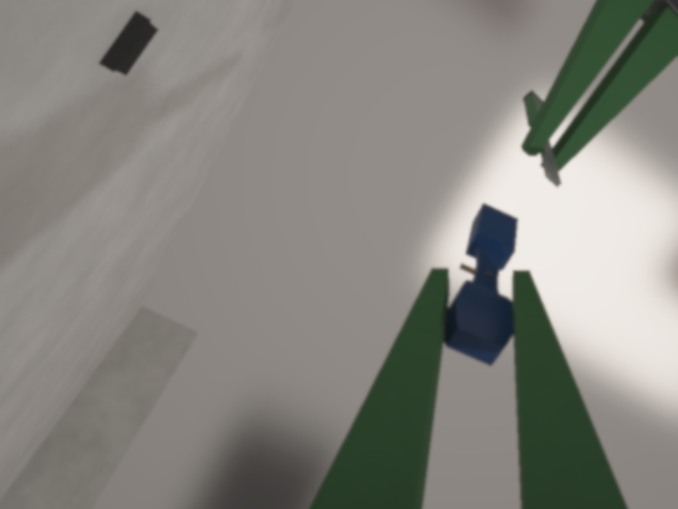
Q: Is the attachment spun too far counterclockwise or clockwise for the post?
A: Counterclockwise
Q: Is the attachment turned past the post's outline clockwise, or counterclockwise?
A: counterclockwise
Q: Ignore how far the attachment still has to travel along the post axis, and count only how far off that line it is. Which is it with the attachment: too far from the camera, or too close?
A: Too far from the camera, 10.5 mm.
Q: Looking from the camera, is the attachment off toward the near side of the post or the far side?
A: Far side
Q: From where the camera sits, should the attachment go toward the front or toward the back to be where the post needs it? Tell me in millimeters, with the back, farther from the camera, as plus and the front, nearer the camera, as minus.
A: -10.5 mm
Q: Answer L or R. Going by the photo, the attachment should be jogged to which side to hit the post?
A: R
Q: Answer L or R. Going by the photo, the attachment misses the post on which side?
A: L
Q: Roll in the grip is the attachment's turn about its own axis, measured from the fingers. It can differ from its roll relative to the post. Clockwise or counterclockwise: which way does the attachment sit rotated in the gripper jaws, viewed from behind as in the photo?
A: Clockwise
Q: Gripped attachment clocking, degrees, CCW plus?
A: -25°
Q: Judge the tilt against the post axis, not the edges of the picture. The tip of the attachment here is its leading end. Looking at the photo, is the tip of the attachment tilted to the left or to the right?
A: To the right.
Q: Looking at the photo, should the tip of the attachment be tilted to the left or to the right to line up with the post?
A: To the left.
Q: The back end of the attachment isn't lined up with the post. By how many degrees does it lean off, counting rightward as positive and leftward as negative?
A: -5°
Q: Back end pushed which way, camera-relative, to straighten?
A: Toward the camera.
